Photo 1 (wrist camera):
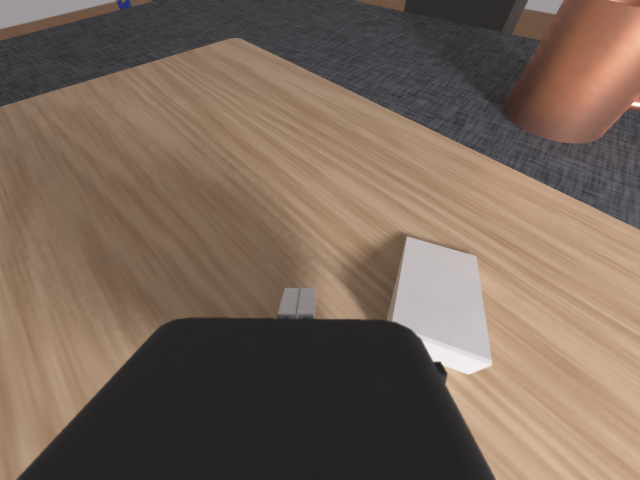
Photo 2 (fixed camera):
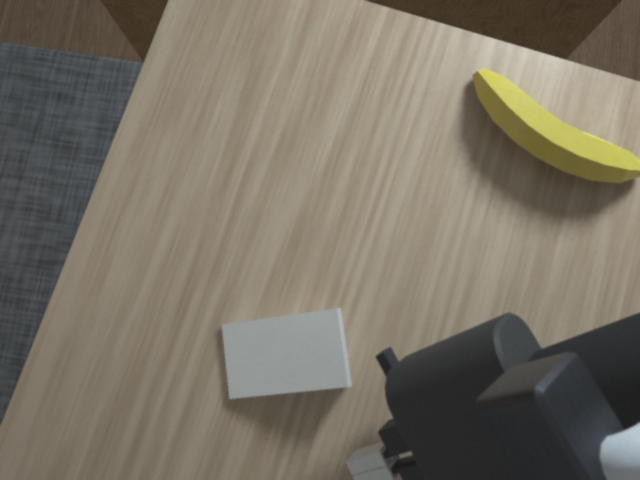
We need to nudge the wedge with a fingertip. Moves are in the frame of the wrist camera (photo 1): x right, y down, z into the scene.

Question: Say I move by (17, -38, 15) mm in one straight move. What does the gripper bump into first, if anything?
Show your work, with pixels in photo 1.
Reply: Path of the gripper's tip: (300, 299) to (332, 224)
Height above the table: 10 mm to 20 mm
Nothing is in the way.
Answer: Nothing

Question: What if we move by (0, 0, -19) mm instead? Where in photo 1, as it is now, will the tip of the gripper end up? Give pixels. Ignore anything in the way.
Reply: (297, 310)
